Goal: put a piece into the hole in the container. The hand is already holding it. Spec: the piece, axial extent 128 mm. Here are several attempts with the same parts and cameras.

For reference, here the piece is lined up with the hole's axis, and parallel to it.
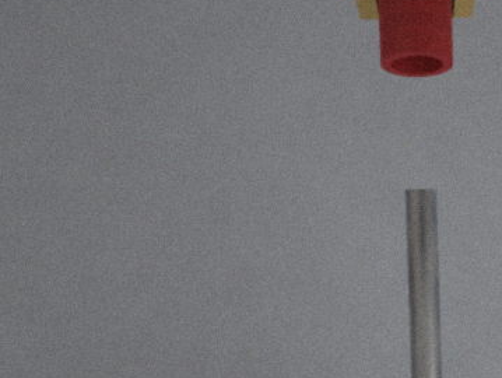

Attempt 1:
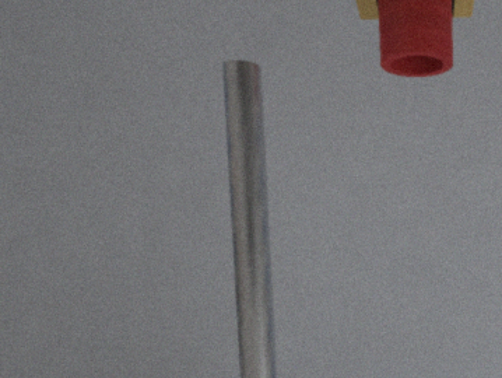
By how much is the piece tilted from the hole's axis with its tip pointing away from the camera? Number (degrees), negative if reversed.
0
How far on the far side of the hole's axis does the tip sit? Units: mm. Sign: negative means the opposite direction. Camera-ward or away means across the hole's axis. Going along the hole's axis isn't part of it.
-1
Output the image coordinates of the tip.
(242, 66)
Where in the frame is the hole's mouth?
(417, 65)
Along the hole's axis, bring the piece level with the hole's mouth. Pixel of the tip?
(241, 54)

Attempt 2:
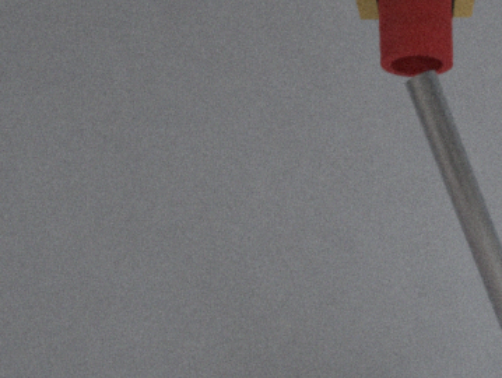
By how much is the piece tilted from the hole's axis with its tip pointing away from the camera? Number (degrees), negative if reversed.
-6
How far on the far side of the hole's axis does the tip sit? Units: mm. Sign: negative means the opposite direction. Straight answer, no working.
-2
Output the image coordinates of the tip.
(420, 77)
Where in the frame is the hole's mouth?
(417, 65)
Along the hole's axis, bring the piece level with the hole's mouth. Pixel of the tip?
(419, 61)

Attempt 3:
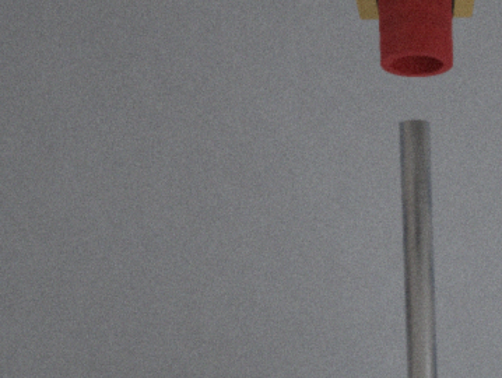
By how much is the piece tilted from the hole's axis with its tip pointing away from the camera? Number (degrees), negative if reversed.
0
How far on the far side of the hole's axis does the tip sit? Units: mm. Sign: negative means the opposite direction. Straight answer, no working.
+3
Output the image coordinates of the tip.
(414, 123)
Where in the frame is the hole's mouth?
(417, 65)
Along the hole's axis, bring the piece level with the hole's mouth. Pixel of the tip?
(412, 71)

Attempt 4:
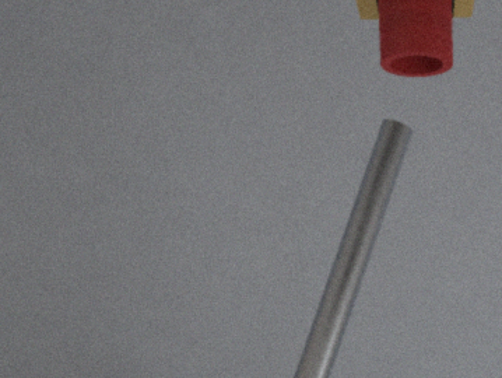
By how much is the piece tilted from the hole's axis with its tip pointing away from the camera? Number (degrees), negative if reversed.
+7
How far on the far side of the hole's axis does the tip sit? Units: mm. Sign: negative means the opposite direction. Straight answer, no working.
+1
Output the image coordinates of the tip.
(397, 126)
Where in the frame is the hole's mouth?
(417, 65)
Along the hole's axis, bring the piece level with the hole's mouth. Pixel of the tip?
(395, 66)

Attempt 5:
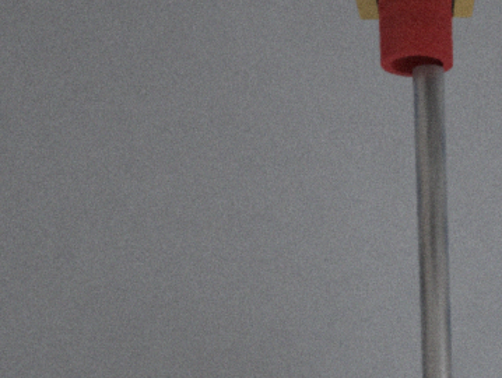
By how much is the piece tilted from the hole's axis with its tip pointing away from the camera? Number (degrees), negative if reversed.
0
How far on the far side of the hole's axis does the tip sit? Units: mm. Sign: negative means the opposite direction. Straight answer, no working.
+2
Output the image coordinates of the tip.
(428, 70)
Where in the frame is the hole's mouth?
(417, 65)
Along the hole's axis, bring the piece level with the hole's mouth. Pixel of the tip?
(428, 69)
